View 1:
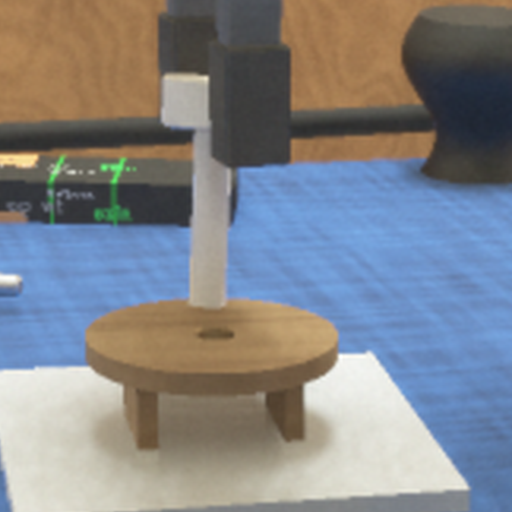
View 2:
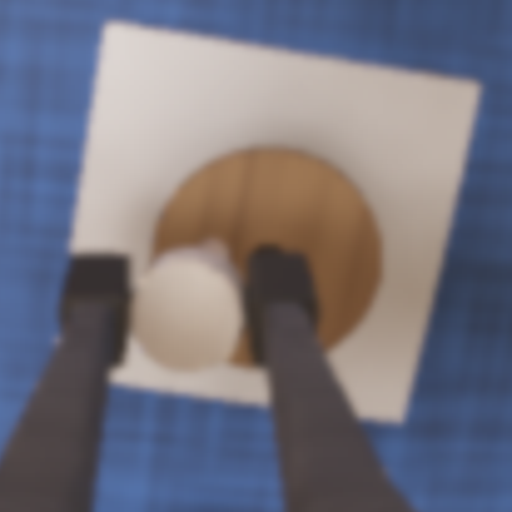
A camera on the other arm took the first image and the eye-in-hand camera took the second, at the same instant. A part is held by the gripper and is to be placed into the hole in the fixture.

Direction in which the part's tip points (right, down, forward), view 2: [0.12, -0.06, 0.99]
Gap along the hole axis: 1.7 mm
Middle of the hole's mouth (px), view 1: [215, 333]
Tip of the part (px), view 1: [206, 304]
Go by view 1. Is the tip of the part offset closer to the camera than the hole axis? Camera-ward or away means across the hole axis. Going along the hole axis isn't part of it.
No
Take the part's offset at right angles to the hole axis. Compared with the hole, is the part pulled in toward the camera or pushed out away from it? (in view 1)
Pushed out
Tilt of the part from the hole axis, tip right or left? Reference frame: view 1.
Left
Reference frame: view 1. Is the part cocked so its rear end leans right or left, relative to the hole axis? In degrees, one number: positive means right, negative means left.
+3.1
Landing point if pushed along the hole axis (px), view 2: [212, 252]
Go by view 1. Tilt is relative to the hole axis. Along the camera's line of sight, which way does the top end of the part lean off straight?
Away from the camera
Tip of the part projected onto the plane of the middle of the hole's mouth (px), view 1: [207, 315]
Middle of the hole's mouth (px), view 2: [267, 262]
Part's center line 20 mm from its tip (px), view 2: [197, 290]
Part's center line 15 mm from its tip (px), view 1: [210, 205]
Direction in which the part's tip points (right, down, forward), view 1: [-0.08, 0.97, 0.24]
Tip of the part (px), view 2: [212, 256]
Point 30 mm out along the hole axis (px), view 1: [212, 132]
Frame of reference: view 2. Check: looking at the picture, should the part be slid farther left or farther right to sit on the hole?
Farther right
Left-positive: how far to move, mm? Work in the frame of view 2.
-8.6 mm
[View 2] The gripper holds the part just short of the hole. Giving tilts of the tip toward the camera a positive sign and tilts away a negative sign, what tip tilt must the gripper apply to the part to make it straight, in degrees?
+6.4°
